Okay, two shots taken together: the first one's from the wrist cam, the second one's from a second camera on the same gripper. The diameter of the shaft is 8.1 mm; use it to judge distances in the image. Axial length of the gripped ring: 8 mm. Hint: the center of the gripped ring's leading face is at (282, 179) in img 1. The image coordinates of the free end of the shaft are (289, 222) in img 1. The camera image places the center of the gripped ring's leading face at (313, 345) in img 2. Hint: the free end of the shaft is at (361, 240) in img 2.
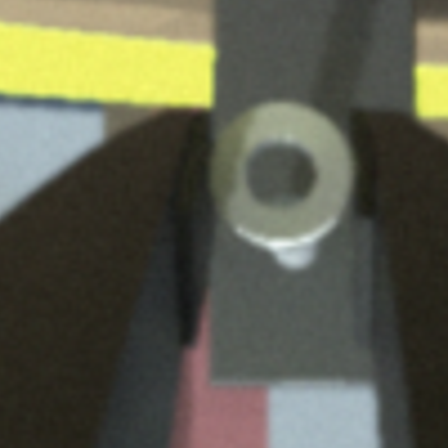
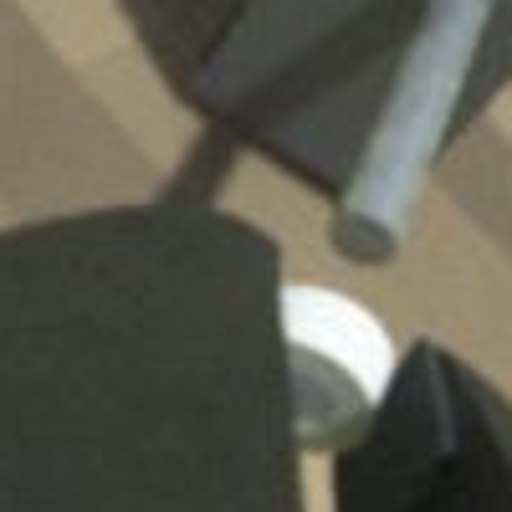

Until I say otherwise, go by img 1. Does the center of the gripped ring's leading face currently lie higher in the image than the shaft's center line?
yes
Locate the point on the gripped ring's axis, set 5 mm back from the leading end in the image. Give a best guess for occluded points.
(281, 175)
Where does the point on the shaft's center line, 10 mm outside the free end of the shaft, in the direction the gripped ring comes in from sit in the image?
(288, 216)
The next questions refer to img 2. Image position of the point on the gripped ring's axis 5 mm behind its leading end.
(300, 378)
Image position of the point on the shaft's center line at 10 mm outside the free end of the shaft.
(336, 300)
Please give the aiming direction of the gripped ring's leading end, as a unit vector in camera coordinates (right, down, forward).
[0.29, -0.63, 0.72]
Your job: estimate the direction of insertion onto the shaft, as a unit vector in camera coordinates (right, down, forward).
[0.29, -0.63, 0.72]
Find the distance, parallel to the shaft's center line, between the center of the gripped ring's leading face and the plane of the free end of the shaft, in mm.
13.0 mm
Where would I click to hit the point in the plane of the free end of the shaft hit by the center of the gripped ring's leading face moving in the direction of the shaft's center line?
(347, 266)
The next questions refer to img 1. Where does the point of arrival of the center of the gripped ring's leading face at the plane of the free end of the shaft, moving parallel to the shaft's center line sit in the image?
(284, 189)
